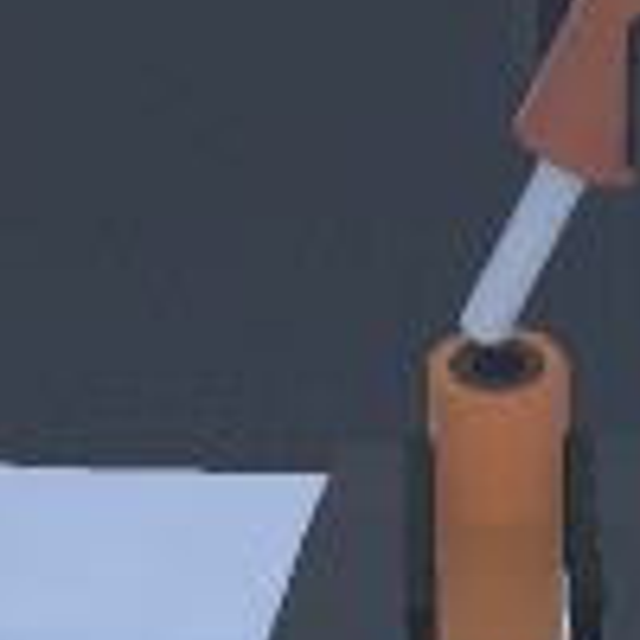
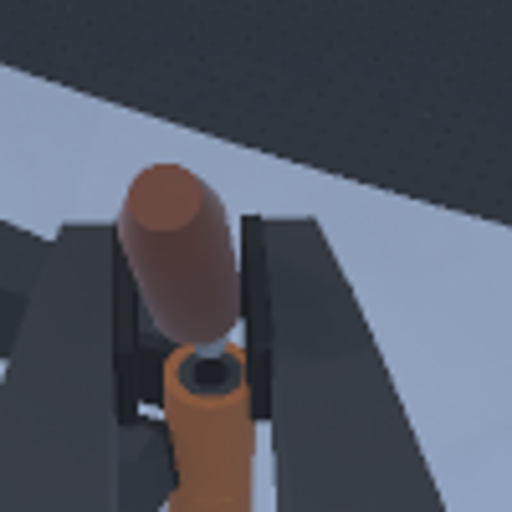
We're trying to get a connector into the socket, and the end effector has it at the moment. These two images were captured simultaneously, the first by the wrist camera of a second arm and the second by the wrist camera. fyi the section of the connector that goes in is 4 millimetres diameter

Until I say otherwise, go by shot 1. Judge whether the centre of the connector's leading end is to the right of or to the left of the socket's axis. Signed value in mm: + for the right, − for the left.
-1
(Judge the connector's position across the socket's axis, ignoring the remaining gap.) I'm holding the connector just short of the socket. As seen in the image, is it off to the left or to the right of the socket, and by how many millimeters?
To the left, 1 mm
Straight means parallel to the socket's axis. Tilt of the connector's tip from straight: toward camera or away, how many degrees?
Toward, 6.5°
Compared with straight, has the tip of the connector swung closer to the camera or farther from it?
closer
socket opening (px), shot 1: [496, 364]
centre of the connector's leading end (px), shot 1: [478, 335]
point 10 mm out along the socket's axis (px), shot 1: [495, 264]
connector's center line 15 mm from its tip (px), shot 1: [557, 183]
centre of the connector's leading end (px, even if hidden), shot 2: [210, 344]
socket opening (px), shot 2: [210, 373]
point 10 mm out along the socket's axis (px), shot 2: [210, 318]
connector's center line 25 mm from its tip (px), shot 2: [190, 282]
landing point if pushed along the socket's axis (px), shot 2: [210, 363]
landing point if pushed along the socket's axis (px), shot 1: [479, 369]
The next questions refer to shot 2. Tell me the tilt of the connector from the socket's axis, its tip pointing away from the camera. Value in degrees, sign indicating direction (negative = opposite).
25.7
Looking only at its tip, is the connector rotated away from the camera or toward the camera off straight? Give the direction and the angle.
Away from the camera, 25.7°
